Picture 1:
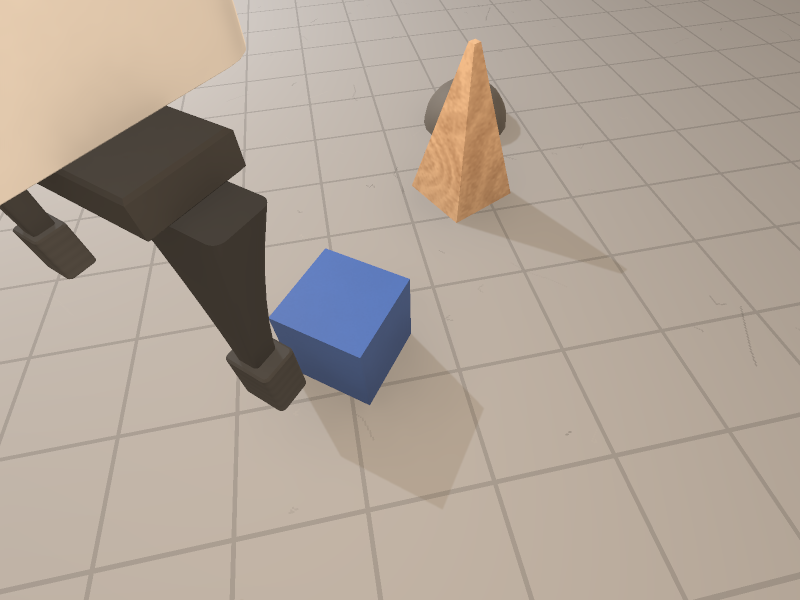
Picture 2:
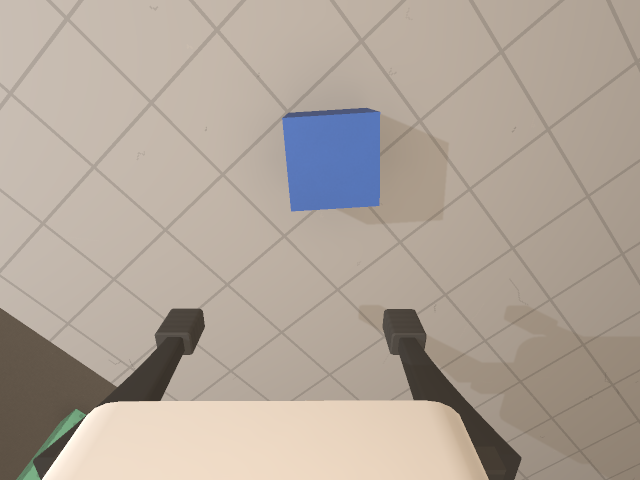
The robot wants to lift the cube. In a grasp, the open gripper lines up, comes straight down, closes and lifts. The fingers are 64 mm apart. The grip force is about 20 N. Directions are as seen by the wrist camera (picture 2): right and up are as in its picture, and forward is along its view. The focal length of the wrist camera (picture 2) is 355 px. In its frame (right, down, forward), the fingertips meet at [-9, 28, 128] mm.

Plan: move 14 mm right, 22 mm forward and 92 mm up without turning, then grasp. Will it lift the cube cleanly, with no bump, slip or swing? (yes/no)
no

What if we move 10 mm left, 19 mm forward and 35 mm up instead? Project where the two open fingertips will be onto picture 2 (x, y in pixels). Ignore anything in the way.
[195, 223] and [350, 224]

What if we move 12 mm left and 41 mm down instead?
[170, 432] and [349, 431]
